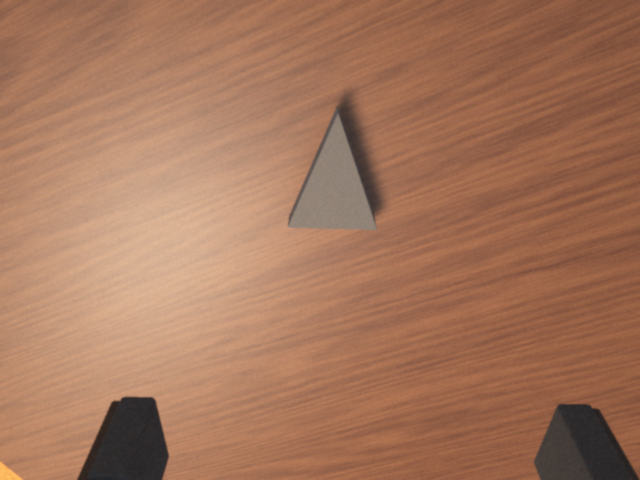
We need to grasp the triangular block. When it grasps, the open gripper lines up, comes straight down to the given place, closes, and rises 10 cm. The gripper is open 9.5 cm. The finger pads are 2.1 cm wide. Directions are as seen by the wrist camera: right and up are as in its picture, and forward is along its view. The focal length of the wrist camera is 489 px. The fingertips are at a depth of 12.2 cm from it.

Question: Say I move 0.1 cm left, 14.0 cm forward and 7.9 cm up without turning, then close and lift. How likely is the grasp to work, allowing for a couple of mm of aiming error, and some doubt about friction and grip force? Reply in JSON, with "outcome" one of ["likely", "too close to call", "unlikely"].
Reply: {"outcome": "unlikely"}

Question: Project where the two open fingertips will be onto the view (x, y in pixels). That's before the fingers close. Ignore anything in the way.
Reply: [245, 180] and [423, 183]

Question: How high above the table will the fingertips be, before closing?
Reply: 1.9 cm

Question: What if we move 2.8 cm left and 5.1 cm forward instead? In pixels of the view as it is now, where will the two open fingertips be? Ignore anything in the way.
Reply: [131, 372] and [399, 377]

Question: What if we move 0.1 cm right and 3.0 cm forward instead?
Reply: [196, 390] and [501, 395]
